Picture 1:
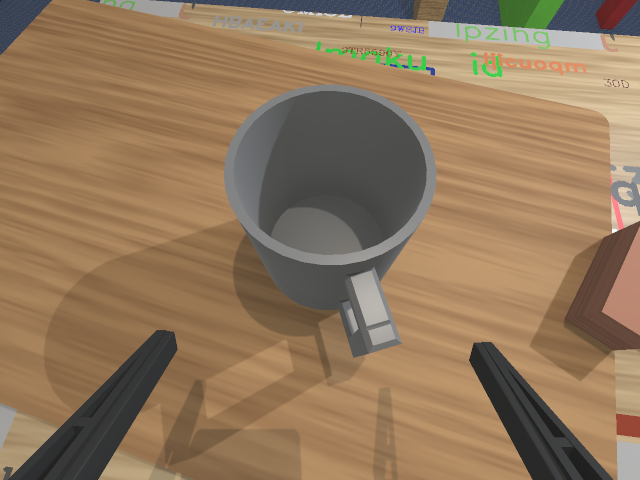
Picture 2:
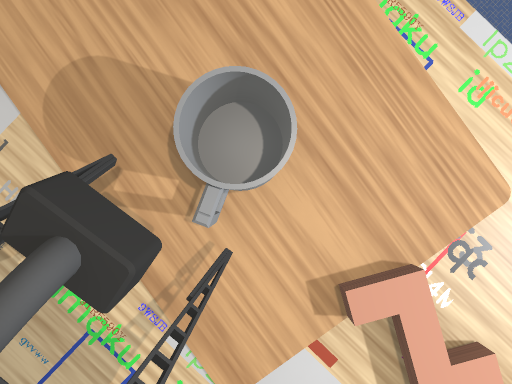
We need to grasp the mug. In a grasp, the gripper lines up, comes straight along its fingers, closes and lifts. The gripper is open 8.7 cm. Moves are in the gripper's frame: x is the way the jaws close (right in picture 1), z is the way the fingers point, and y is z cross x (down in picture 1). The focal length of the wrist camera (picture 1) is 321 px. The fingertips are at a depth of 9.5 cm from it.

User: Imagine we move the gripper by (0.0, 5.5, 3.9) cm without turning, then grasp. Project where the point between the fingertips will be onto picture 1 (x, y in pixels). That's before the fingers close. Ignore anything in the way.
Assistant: (320, 378)

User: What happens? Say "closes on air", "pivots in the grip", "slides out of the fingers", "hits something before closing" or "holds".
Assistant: closes on air

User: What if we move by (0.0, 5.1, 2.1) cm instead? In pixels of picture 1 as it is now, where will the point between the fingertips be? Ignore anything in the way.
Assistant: (320, 406)

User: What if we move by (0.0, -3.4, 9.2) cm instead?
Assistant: (328, 168)
